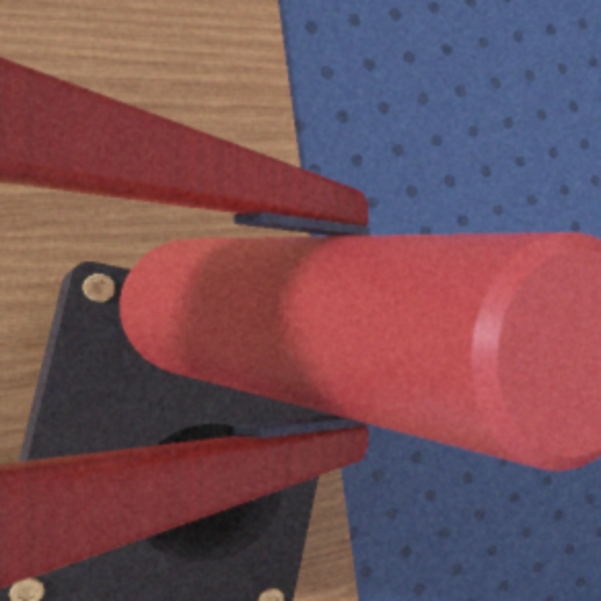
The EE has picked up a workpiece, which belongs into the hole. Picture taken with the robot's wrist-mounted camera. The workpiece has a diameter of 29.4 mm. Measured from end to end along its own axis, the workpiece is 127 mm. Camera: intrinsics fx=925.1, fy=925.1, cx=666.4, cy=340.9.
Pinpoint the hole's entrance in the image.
[209, 492]
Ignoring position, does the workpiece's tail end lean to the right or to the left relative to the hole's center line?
Right
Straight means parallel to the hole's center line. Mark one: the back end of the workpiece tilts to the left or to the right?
right
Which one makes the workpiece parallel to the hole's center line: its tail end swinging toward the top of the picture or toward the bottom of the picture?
Up
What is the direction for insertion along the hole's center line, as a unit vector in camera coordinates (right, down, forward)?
[-0.58, -0.02, 0.81]
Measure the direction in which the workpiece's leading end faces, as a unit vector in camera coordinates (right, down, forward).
[-0.72, -0.07, 0.69]
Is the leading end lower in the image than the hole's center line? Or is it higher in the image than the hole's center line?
Higher
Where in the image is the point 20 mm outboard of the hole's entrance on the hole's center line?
[225, 506]
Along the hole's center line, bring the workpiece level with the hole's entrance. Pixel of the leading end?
[180, 307]
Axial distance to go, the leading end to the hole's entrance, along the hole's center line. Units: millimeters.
Hard to tell from nearly end-on: probably 0 to 23 mm. A side view would help.
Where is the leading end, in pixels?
[192, 306]
